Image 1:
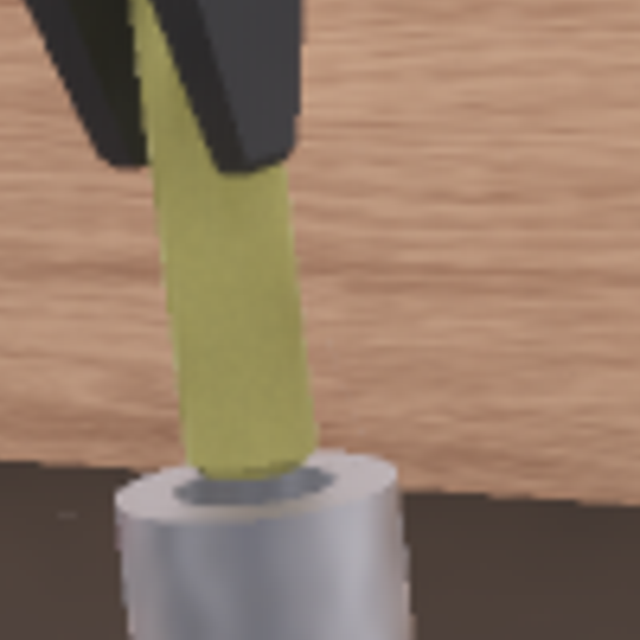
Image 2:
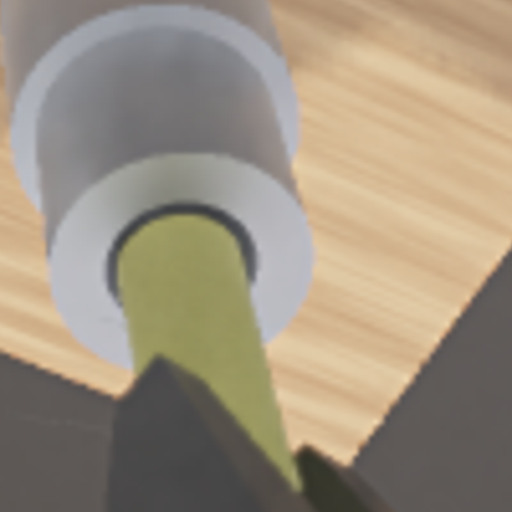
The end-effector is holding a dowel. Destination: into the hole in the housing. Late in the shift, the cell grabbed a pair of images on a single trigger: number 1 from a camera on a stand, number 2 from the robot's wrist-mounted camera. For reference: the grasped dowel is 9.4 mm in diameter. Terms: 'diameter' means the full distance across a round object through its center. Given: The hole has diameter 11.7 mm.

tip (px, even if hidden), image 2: (177, 259)
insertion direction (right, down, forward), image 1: [0.14, 0.97, 0.20]
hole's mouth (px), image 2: (181, 267)
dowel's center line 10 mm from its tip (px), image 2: (193, 336)
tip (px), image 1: (253, 469)
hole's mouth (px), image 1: (254, 485)
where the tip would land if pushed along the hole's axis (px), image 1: (255, 491)
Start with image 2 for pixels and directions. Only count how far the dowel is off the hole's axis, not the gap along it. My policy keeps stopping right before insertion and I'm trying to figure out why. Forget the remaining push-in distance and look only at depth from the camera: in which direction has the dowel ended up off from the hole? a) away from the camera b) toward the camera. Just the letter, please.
b
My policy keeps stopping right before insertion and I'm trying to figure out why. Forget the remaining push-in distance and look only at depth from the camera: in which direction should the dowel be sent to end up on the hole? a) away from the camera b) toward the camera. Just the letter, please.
a
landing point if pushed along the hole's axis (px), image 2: (175, 247)
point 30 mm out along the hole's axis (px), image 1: (210, 74)
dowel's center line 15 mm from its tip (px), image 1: (229, 263)
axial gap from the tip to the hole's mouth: 1.7 mm
